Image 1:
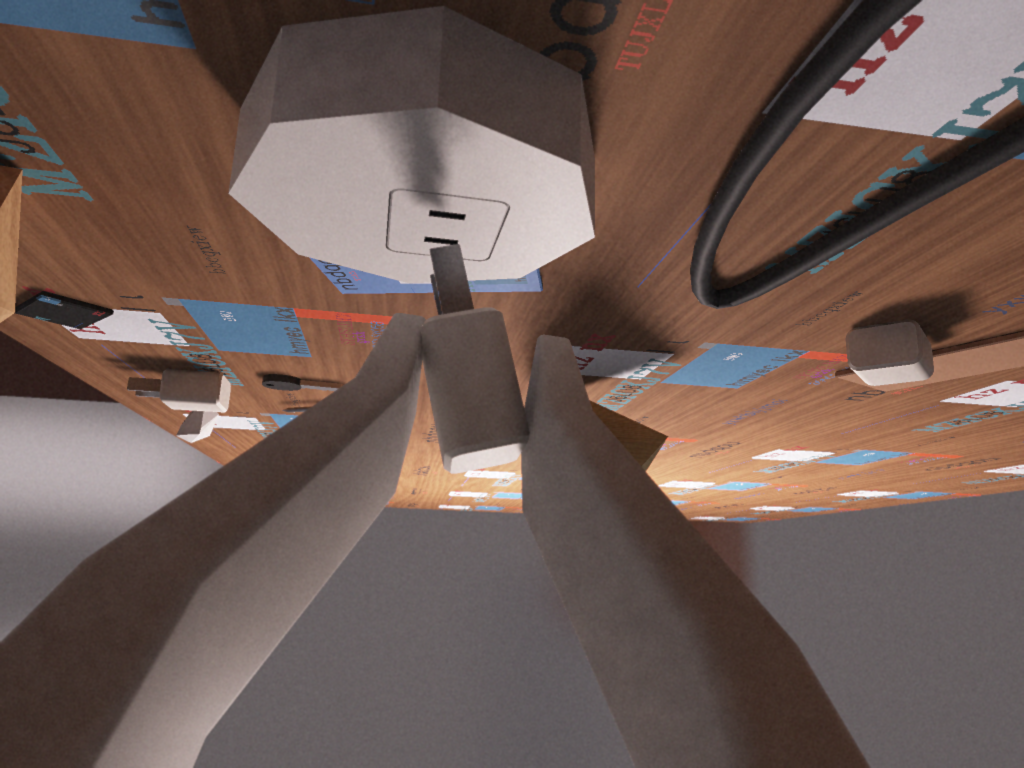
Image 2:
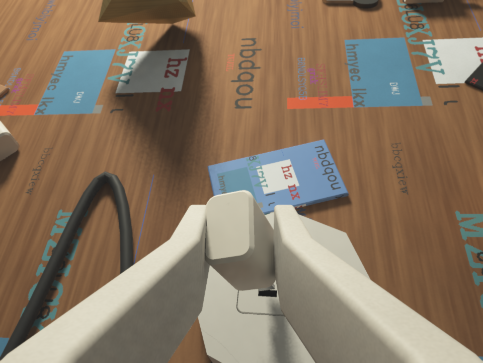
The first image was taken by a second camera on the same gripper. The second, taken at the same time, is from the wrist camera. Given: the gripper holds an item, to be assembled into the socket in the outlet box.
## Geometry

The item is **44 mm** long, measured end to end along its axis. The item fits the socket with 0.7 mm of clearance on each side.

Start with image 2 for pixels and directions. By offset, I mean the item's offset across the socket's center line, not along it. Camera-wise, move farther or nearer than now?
Farther

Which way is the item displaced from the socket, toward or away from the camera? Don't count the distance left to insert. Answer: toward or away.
toward

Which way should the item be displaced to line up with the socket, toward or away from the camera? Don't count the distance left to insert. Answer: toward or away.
away

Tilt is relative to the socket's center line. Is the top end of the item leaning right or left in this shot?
Left.

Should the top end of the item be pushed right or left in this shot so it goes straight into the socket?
Right.

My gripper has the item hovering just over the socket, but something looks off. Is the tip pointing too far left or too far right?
Too far right.

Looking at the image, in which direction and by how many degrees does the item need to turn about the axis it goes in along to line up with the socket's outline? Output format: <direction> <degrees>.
clockwise 5
